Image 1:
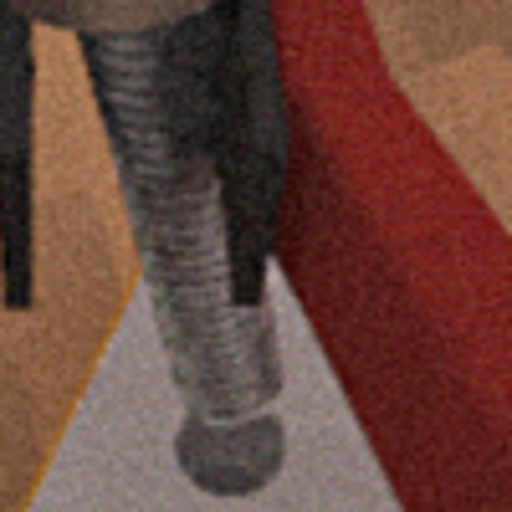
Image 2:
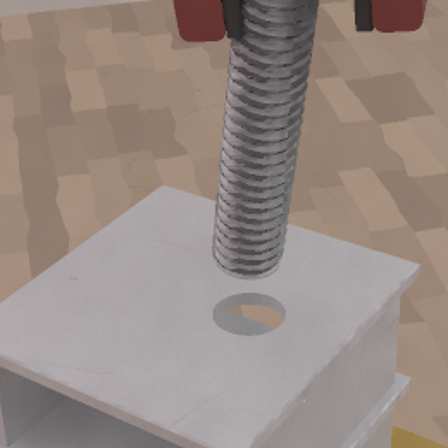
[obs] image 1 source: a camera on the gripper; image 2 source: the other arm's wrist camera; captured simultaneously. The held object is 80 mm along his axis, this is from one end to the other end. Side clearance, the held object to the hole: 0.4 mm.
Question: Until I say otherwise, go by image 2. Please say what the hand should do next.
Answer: Tilt the held object's top 5° to the left and 12° further from the camera, pivoting on its tip. Move the held object 2.9 mm further from the camera. Then push it straight in.
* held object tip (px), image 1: [230, 383]
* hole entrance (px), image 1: [230, 445]
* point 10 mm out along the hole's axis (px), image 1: [233, 418]
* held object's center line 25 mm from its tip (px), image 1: [201, 254]
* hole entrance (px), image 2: [249, 313]
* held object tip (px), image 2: [246, 256]
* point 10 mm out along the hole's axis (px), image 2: [248, 265]
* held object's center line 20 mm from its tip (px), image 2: [257, 165]
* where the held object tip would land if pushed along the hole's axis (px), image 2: [248, 323]
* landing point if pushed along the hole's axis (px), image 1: [227, 421]
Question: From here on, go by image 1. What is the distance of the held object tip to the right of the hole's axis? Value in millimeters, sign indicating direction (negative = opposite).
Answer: -0.6
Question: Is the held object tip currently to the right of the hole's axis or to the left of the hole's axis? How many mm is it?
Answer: 0.6 mm left
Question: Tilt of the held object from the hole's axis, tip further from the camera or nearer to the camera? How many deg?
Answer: 10° nearer
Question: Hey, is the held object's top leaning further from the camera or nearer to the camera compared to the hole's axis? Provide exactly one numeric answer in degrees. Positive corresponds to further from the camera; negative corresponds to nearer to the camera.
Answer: 10
